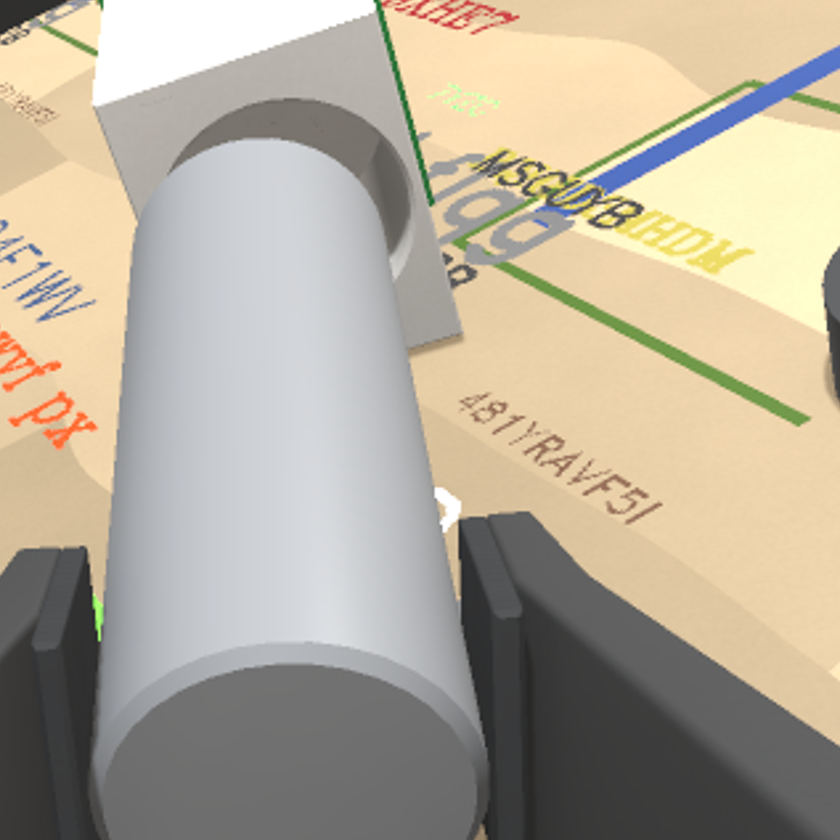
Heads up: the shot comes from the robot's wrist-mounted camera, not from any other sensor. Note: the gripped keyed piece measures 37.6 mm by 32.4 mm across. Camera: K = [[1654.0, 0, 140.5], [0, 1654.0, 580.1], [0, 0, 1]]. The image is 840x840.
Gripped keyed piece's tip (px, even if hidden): [258, 255]
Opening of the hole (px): [285, 224]
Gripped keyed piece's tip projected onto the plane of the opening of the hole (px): [255, 228]
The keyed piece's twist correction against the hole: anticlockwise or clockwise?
The twist correction is anticlockwise.
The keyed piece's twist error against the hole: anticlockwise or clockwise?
The twist error is clockwise.
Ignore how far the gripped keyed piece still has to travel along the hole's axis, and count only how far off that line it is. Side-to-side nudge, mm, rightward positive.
4.0 mm
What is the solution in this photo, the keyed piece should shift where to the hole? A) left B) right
B
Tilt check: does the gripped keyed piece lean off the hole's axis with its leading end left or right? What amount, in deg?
1° right
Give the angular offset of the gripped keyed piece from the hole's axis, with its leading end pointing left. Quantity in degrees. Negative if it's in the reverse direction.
-1
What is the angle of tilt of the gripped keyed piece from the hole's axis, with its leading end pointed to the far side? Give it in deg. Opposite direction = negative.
0
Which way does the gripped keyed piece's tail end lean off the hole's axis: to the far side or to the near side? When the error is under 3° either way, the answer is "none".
none
